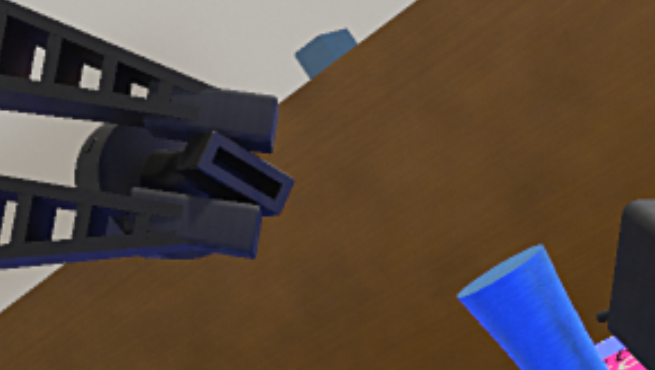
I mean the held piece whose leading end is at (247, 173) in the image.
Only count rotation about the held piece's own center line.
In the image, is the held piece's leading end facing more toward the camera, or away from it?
Toward
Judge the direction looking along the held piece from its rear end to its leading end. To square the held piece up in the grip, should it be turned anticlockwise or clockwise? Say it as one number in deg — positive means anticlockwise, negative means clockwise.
-16.5
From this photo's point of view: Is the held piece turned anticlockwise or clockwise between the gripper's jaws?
Clockwise
